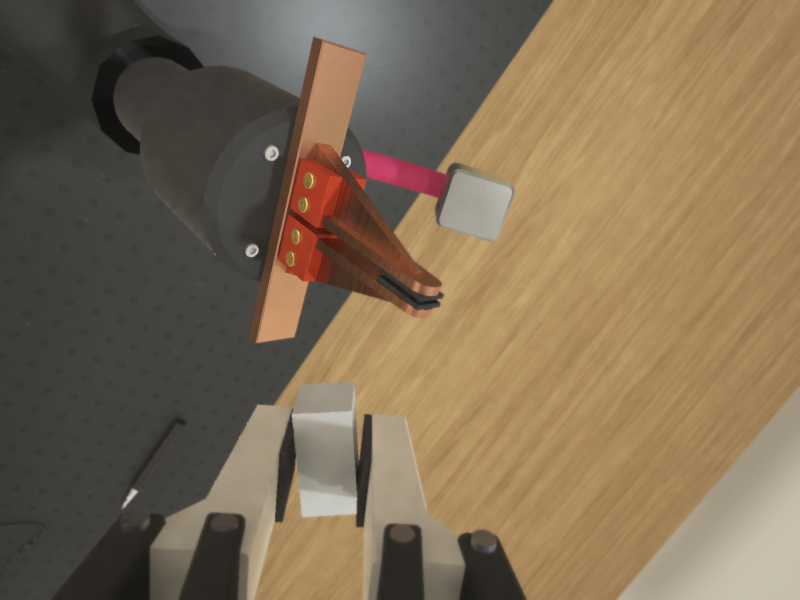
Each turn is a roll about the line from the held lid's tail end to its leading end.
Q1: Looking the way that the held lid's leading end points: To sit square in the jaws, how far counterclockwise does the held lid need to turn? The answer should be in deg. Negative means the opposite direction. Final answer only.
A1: -9
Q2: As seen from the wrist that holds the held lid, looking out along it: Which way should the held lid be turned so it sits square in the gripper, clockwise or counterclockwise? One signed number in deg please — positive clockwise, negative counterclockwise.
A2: 9
